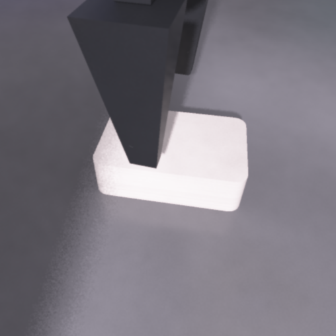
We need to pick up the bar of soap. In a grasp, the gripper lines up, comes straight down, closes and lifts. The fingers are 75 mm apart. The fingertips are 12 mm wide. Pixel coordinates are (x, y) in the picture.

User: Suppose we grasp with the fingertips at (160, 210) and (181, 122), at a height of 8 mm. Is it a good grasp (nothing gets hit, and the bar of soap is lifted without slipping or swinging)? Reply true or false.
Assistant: true
